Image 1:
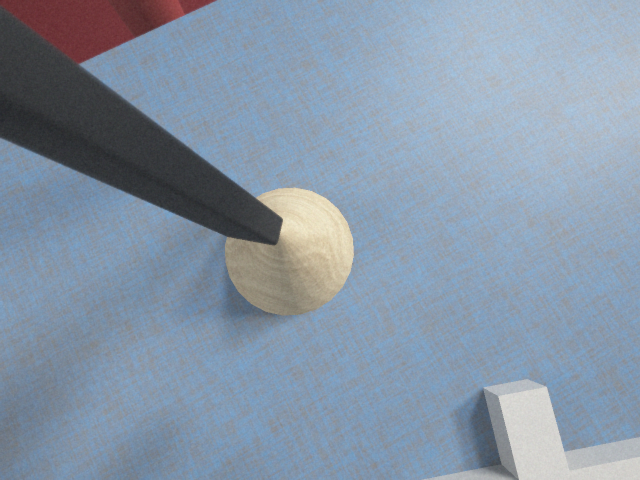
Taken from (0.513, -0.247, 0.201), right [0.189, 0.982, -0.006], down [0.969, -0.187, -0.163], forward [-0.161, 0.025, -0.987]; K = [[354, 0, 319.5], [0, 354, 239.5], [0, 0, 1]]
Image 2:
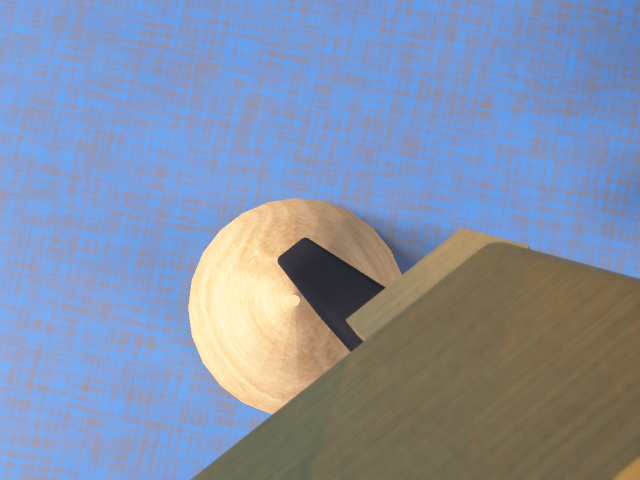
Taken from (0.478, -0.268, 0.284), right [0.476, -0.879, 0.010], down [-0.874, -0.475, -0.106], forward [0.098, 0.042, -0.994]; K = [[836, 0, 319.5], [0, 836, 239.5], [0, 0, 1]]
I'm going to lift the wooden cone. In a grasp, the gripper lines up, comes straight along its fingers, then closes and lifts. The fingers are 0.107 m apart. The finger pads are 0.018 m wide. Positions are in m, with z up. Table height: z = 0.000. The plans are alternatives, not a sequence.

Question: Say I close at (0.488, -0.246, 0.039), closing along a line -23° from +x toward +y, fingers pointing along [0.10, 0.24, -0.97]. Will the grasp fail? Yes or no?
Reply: Yes

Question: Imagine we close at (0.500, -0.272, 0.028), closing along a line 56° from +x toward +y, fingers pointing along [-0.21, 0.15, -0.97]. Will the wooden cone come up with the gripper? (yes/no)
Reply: no
